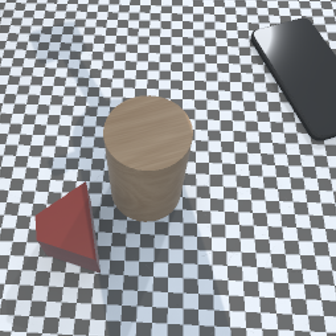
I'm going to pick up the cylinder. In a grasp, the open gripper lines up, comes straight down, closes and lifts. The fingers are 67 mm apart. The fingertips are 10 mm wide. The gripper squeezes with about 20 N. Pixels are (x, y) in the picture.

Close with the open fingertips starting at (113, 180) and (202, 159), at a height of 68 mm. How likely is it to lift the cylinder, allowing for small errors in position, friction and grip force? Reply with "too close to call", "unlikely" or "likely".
too close to call
